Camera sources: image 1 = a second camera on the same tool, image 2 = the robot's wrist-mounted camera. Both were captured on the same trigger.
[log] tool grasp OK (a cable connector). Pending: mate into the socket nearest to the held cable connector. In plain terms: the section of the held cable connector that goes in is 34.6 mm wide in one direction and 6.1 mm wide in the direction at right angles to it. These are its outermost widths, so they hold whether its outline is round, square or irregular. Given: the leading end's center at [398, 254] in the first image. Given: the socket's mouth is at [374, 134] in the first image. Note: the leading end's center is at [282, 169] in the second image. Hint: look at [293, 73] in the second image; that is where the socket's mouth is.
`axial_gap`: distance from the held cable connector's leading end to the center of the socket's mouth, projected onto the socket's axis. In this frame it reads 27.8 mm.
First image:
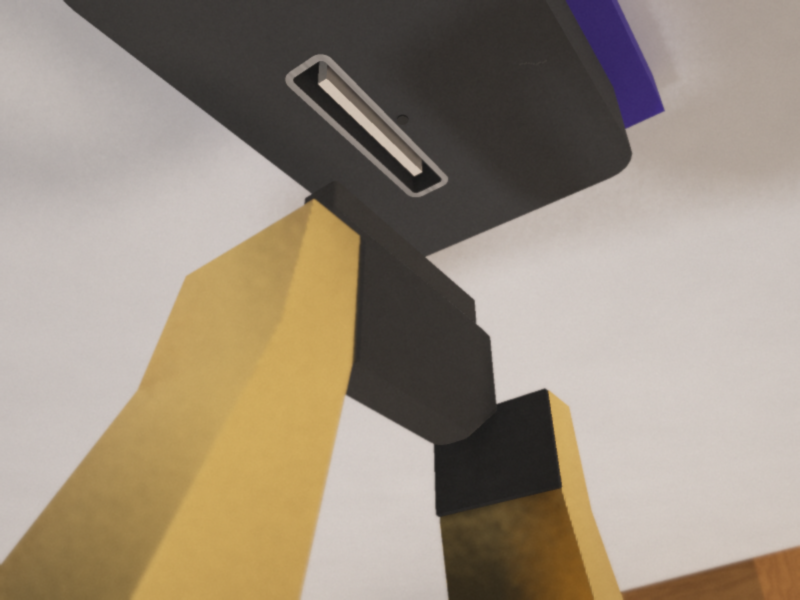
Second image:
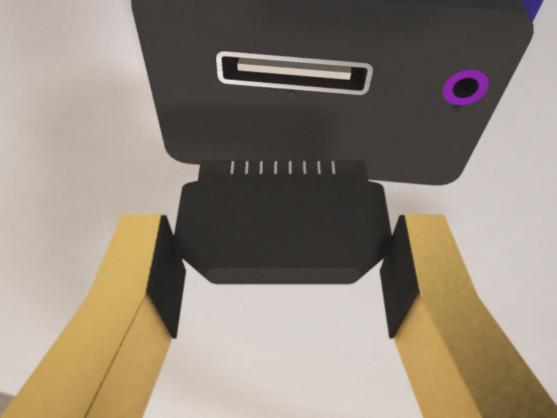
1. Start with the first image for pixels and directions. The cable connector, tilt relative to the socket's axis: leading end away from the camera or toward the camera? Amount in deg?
away, 4.9°
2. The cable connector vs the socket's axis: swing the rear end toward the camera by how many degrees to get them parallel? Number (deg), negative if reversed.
-4.9
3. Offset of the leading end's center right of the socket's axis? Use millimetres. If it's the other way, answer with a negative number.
3.6
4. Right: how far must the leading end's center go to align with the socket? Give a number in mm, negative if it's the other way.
-3.6
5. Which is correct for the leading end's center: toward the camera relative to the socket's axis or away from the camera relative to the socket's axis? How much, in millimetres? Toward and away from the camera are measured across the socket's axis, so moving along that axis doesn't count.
toward, 2.5 mm
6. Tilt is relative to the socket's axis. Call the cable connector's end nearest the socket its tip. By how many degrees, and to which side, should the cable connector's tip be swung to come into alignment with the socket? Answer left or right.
1.8 degrees, left
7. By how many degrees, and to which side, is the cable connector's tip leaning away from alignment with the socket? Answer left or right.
1.8 degrees, right
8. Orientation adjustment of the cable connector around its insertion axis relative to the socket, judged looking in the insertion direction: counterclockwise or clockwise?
clockwise
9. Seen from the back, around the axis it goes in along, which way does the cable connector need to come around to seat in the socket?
Clockwise
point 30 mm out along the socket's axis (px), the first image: [375, 275]
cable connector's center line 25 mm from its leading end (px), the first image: [396, 401]
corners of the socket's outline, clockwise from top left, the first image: [290, 79], [322, 58], [443, 180], [415, 194]
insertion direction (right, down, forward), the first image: [-0.03, -0.85, 0.52]
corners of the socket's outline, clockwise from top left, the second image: [221, 55], [368, 67], [363, 91], [222, 79]
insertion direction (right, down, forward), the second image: [0.09, -0.78, 0.61]
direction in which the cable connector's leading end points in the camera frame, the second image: [0.00, -0.80, 0.59]
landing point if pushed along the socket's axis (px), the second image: [292, 88]
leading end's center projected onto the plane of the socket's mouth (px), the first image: [394, 123]
